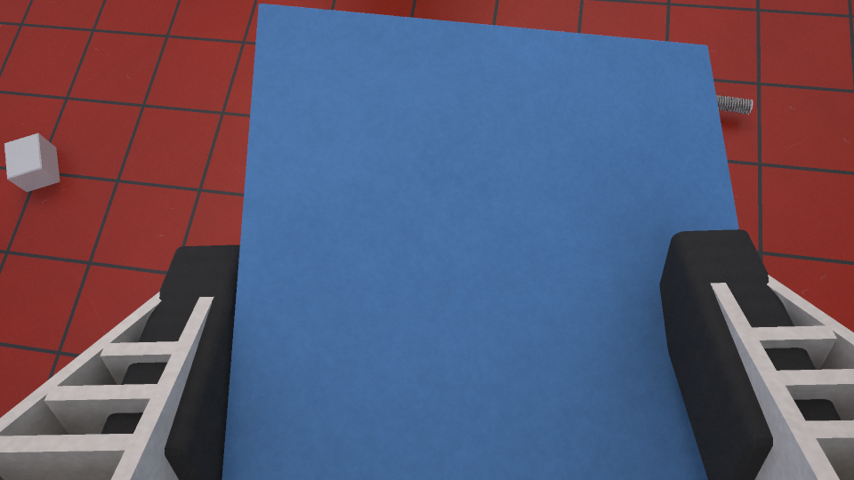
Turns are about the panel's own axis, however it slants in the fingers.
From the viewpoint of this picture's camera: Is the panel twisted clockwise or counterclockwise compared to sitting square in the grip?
clockwise

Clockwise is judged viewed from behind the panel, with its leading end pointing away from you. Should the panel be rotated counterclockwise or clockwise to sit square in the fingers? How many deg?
counterclockwise, 12°

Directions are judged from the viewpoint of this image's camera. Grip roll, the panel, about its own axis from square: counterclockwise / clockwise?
clockwise

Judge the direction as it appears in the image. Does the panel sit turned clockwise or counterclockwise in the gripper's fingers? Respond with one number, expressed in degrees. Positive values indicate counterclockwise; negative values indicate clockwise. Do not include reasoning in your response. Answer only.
-12
